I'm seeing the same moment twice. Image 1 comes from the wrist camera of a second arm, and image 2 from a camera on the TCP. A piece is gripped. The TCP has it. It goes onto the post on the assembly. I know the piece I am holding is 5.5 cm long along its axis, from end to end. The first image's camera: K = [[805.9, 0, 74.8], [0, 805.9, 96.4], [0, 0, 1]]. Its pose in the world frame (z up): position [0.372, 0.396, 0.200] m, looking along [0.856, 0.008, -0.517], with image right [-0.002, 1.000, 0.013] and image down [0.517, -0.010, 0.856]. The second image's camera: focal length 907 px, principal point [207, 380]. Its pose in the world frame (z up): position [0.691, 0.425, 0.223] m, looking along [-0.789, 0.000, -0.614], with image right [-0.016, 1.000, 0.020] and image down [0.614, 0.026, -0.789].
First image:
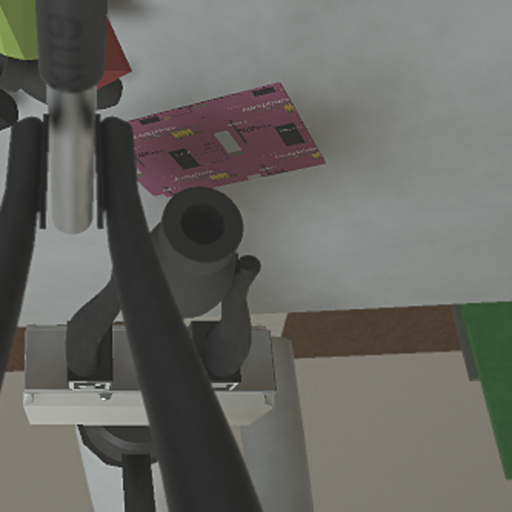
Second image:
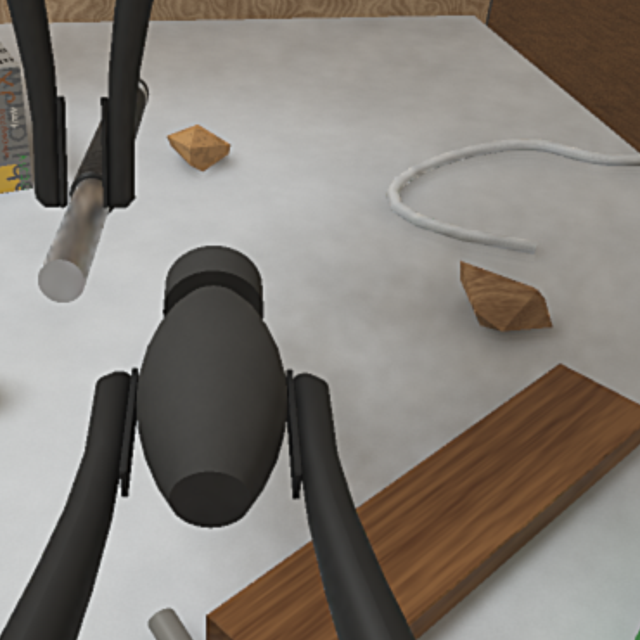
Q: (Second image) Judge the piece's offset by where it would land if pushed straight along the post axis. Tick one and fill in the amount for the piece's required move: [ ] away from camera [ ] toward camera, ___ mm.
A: Away from camera, 6.5 mm
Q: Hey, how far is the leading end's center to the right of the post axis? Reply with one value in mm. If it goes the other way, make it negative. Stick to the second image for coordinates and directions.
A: +28.8
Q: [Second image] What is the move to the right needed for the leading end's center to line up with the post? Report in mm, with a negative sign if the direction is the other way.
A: -28.8
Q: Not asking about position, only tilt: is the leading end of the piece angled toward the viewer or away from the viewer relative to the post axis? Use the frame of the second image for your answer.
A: toward
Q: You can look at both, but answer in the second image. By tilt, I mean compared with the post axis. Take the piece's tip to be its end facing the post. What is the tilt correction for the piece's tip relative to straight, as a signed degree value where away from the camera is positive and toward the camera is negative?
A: +9.5°
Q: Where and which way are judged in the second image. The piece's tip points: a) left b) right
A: a
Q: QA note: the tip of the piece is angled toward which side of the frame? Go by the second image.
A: Left
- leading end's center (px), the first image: [202, 223]
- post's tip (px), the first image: [72, 216]
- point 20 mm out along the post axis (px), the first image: [72, 258]
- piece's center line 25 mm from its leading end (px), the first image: [189, 258]
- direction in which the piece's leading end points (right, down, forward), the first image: [0.00, -0.49, -0.87]
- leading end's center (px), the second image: [213, 286]
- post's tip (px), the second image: [61, 281]
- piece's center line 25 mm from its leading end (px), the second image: [212, 369]
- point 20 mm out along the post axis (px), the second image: [43, 328]
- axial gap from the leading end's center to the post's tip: 2.3 mm
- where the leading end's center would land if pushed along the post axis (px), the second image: [213, 281]
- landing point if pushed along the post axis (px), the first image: [204, 218]
